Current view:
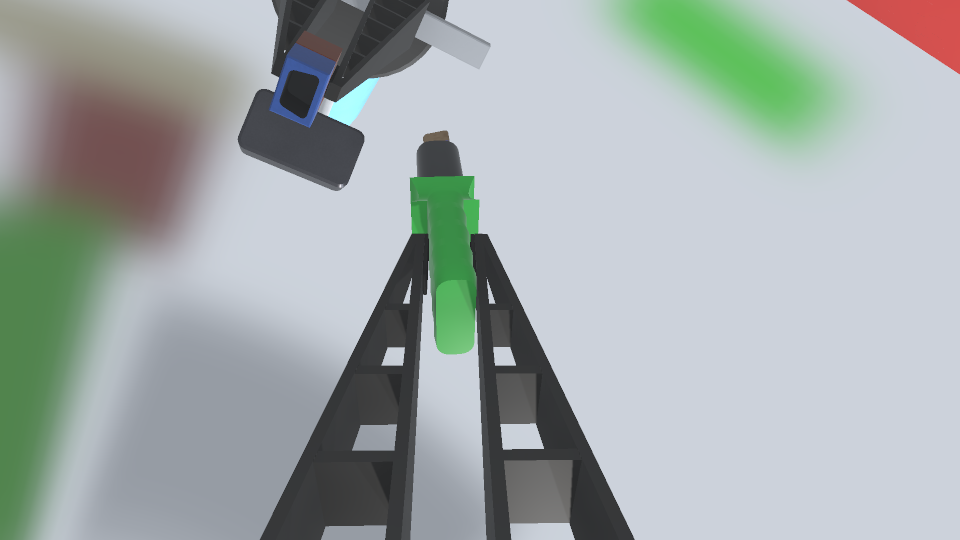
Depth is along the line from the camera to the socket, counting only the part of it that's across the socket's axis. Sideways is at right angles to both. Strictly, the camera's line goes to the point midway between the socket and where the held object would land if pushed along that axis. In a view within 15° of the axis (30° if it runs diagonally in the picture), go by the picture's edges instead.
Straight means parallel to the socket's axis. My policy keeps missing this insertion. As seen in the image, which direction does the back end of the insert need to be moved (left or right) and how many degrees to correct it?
Left, 5 degrees
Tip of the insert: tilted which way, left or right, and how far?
5° to the left
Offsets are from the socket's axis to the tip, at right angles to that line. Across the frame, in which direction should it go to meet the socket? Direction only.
left
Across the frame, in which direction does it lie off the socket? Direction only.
right
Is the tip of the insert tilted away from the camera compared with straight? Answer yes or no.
no
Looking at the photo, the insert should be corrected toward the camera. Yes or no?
Yes
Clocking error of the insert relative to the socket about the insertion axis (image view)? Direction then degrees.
CCW 25 deg
